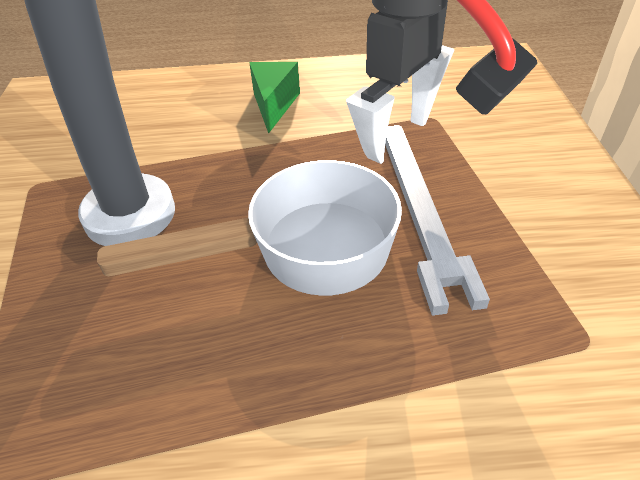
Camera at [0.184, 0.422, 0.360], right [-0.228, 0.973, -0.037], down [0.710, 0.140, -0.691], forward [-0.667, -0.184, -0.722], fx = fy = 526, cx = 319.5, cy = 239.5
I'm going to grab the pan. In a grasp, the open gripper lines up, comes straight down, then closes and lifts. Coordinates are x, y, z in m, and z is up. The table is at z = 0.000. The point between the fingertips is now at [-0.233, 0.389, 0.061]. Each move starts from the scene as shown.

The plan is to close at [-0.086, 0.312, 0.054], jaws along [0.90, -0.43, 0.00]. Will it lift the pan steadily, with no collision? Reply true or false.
false

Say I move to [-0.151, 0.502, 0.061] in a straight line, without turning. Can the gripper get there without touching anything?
Yes

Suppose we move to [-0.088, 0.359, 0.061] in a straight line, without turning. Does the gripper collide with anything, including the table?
No
